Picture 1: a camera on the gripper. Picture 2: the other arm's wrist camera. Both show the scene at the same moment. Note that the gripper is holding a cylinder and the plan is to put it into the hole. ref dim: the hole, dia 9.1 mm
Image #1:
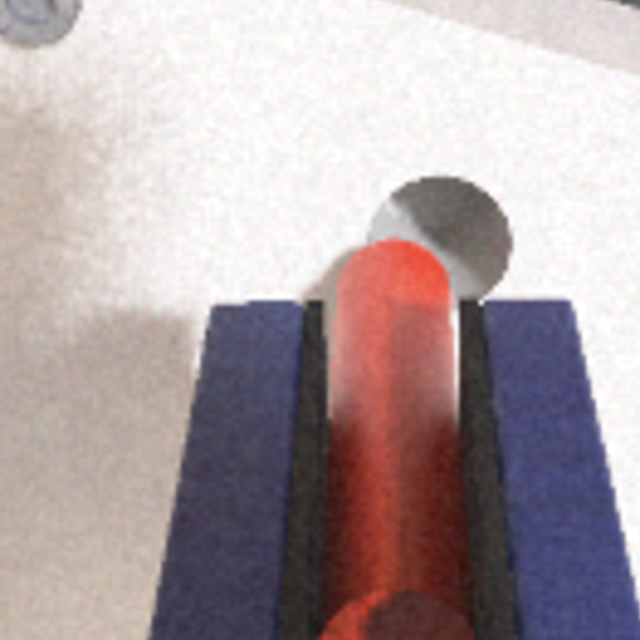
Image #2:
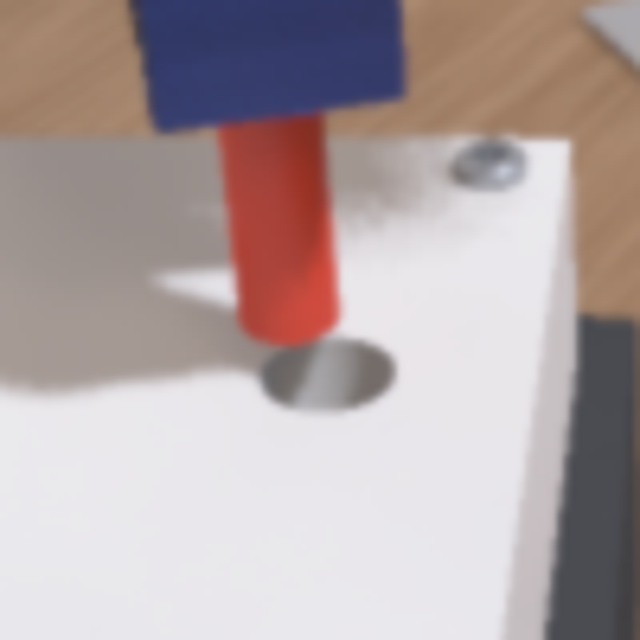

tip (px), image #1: [394, 292]
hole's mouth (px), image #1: [439, 245]
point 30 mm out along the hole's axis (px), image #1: [455, 465]
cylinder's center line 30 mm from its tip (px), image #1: [396, 529]
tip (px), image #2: [290, 316]
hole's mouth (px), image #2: [328, 374]
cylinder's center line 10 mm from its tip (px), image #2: [277, 184]
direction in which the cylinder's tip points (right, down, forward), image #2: [0.09, 0.88, 0.46]
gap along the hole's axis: 3.0 mm
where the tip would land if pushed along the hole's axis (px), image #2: [293, 355]
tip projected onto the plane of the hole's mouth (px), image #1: [393, 274]
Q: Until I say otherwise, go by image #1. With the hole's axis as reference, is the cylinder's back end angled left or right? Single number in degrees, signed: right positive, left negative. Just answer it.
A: 0
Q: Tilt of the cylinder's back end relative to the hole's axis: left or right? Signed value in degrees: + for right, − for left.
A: 0
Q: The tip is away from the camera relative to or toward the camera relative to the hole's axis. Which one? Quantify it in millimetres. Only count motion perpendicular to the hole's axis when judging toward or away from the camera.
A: away, 1.8 mm
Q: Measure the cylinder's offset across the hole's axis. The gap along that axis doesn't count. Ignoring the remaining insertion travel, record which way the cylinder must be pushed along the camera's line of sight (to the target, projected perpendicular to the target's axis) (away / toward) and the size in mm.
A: Toward, 1.8 mm
